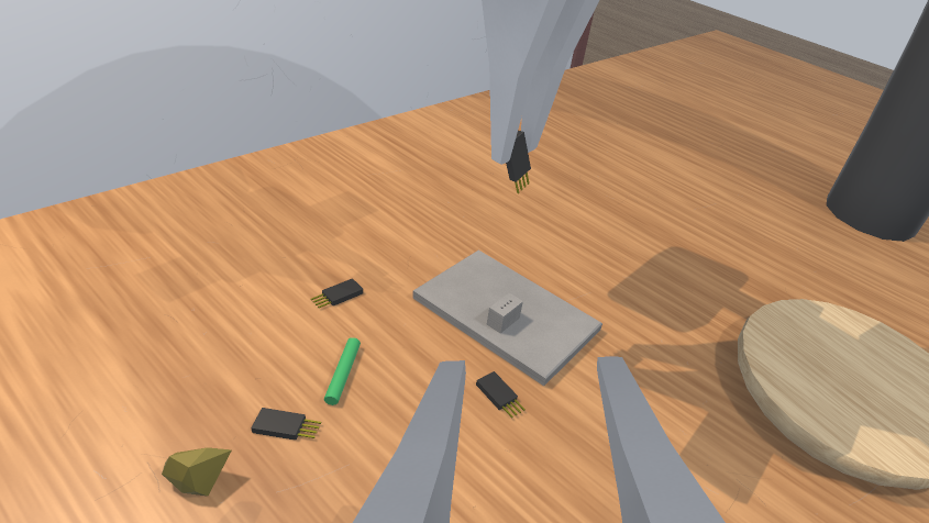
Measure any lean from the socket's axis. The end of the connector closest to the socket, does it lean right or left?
It leans right.
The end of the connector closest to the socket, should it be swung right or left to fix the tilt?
It should be swung left.
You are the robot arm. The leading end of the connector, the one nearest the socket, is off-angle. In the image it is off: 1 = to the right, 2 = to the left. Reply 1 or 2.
1
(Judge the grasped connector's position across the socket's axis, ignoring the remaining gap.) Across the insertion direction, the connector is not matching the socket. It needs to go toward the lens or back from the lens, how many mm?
Back from the lens, 2 mm.
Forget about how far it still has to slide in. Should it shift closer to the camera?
No
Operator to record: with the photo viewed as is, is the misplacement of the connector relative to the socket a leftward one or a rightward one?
Leftward
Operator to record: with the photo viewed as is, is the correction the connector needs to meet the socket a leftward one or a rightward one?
Rightward
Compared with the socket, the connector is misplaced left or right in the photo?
Left
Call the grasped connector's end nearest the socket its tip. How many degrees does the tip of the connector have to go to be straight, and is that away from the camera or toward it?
7°, toward the camera
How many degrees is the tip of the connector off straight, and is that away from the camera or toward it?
7°, away from the camera
